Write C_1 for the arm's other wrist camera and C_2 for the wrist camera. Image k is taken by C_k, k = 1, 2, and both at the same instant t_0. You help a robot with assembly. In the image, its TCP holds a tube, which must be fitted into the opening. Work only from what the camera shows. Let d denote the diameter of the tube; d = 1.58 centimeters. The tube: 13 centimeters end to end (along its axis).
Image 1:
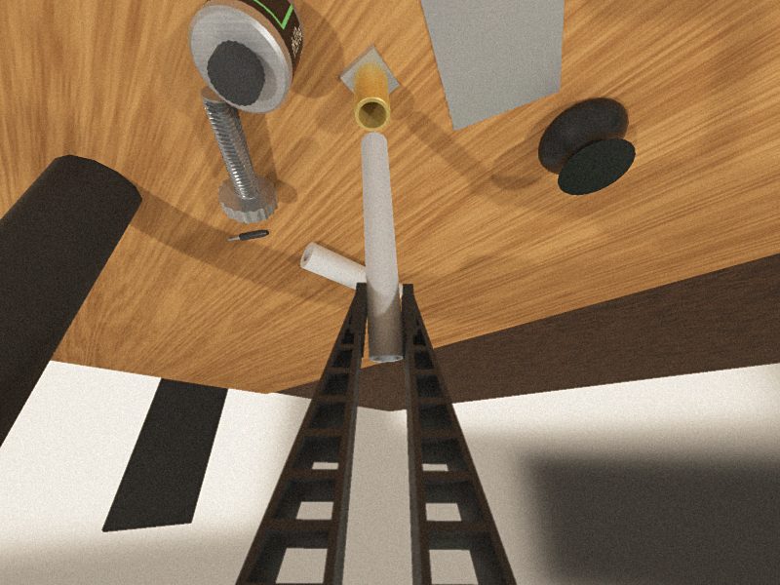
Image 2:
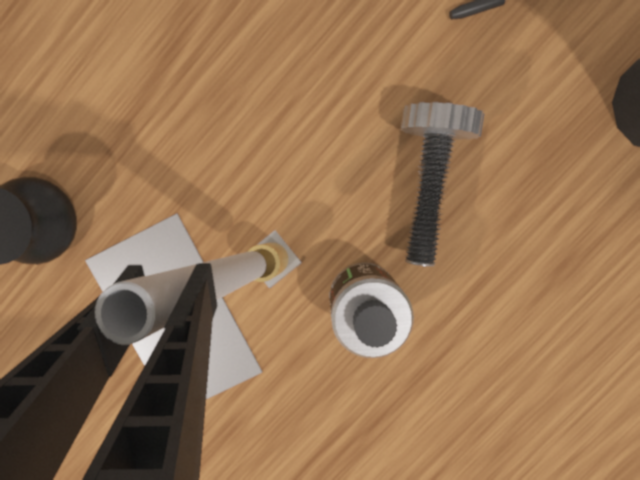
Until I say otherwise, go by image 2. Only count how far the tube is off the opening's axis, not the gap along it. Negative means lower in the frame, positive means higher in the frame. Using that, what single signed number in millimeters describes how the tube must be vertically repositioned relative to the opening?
-0.9 mm
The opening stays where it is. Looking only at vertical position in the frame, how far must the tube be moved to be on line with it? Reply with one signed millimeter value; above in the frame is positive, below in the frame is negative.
-0.9 mm
